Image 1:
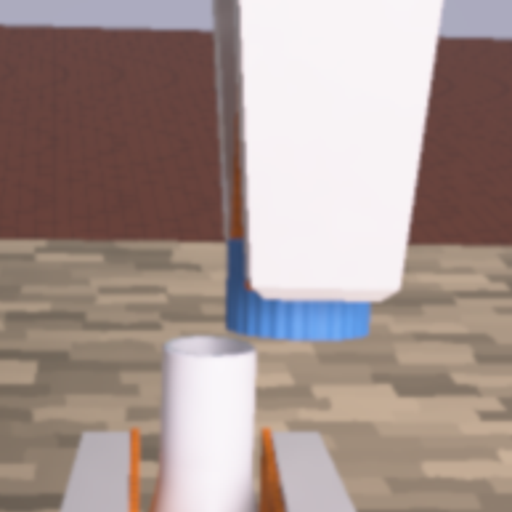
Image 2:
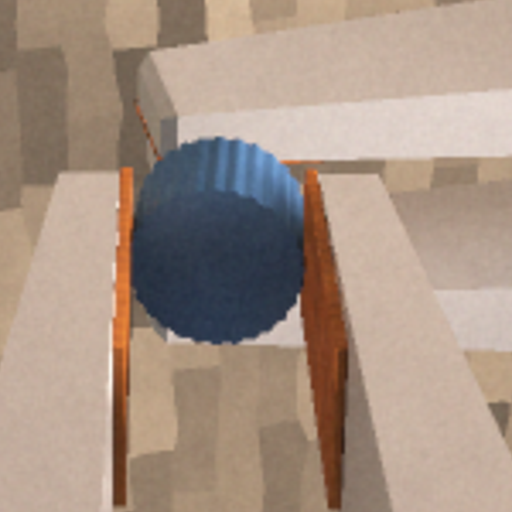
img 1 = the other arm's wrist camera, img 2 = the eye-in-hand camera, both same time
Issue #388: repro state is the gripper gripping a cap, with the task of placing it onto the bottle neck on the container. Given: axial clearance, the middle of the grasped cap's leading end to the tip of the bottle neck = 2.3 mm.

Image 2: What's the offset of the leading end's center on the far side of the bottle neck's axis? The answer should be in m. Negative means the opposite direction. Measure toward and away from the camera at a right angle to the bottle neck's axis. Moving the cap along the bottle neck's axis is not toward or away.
-0.0118

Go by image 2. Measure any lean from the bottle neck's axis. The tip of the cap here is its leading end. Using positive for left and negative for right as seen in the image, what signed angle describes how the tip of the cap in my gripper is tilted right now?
-5°

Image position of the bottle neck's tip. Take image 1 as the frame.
[209, 346]

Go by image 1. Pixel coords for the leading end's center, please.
[296, 330]

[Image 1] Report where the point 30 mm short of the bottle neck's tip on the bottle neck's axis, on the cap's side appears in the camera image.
[217, 122]

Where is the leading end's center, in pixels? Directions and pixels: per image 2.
[221, 212]

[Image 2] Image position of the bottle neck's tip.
[223, 290]

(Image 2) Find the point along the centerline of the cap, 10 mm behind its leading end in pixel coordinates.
[216, 258]

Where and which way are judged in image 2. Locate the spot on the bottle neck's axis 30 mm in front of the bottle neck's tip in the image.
[234, 454]

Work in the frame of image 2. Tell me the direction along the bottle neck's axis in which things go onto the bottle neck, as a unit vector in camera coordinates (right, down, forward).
[0.01, -0.29, 0.96]

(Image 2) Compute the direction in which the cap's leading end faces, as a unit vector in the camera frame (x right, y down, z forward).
[0.10, -0.30, 0.95]

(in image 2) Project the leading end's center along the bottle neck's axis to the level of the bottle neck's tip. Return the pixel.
[220, 202]

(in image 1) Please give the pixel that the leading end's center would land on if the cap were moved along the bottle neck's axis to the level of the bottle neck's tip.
[295, 346]
